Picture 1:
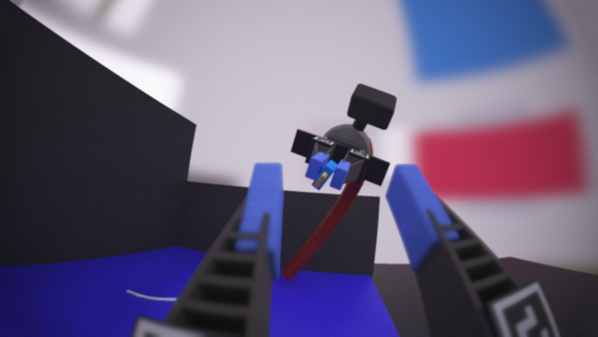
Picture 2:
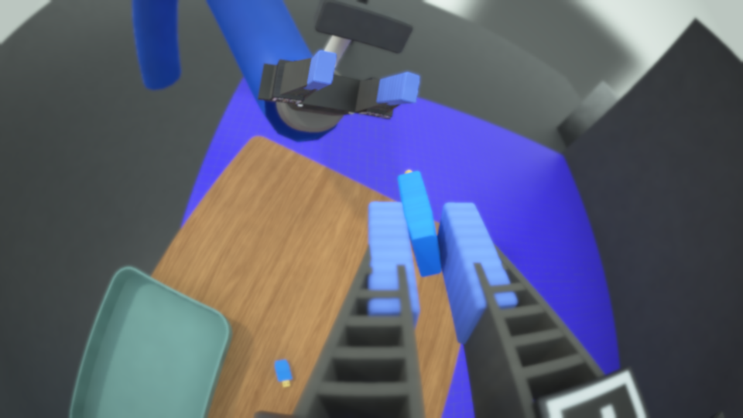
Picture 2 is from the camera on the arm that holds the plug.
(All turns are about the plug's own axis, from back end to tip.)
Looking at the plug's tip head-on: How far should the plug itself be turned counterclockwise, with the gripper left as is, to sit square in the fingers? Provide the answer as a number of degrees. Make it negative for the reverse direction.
17

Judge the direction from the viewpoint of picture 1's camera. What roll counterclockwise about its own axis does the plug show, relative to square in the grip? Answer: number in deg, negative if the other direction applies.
-17

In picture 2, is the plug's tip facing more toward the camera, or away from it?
away

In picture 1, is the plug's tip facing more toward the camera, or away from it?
toward

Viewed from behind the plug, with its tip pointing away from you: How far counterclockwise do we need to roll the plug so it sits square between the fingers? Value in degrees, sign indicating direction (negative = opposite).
-17
